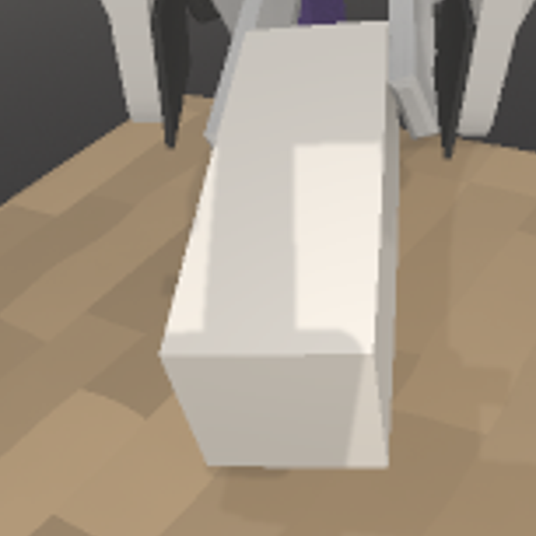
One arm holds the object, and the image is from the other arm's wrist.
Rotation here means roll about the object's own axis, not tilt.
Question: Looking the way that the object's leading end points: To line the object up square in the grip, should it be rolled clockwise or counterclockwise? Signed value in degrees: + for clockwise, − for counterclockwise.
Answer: +15
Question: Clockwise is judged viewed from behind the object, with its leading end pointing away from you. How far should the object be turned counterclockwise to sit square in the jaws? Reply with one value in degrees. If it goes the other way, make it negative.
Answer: -15
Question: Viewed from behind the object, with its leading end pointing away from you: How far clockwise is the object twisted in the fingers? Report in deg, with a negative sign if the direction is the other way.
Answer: -15
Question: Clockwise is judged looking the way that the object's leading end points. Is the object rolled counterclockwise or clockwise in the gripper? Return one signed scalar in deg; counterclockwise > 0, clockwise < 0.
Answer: +15
